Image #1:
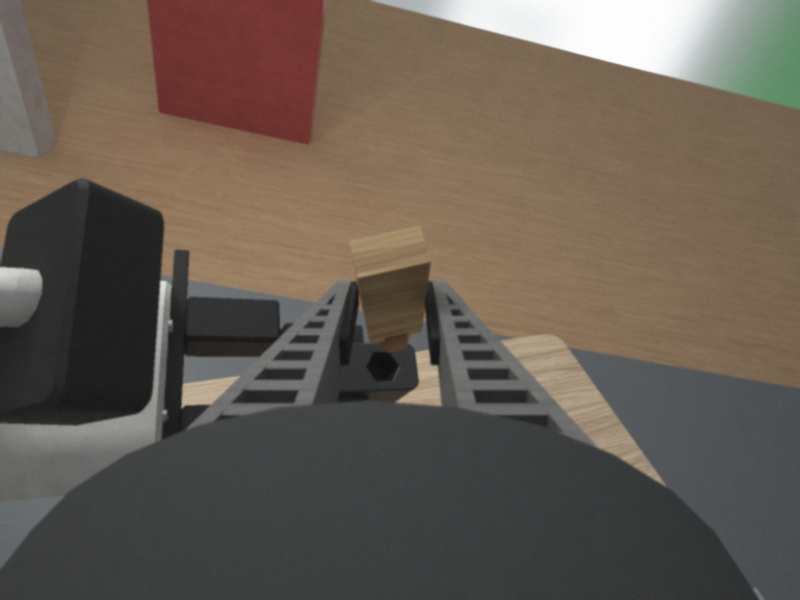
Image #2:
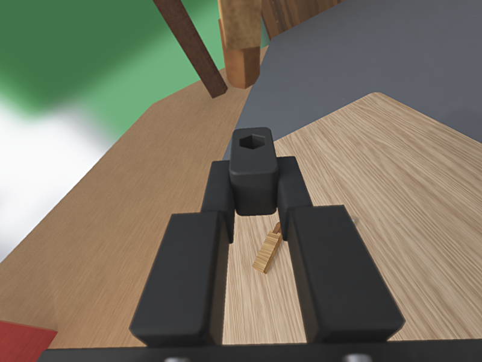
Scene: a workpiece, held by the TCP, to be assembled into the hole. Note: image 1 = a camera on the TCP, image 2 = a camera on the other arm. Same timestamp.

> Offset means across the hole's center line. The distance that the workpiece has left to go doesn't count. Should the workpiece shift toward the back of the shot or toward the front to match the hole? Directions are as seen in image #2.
Toward the back
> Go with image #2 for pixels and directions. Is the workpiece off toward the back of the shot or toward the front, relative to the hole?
Toward the front
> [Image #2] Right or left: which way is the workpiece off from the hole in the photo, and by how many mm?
Left, 2.5 mm
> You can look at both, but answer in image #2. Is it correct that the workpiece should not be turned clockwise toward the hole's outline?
No
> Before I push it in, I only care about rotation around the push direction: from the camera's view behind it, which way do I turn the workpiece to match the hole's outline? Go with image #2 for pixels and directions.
Clockwise
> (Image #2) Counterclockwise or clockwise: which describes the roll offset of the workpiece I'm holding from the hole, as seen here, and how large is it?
Counterclockwise, 7°.
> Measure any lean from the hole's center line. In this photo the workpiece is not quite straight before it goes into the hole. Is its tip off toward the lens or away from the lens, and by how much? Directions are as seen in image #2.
Away from the lens, 19°
